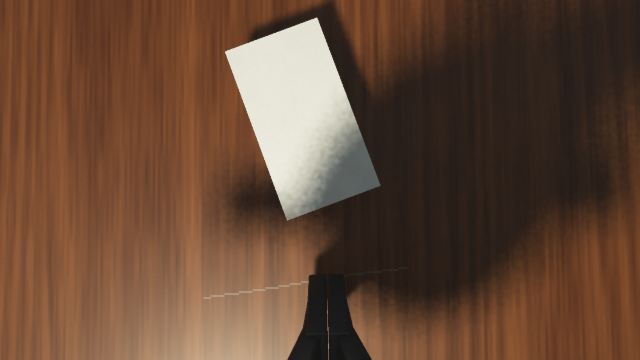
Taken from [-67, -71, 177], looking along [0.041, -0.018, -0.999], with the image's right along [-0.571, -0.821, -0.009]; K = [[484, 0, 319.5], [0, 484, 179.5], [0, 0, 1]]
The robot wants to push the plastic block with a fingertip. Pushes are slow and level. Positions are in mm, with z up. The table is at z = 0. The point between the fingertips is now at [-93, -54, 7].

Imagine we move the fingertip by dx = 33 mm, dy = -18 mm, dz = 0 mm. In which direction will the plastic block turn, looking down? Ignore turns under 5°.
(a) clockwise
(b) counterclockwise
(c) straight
c

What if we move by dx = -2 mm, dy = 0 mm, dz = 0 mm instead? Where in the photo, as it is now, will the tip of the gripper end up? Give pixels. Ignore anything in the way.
[329, 295]
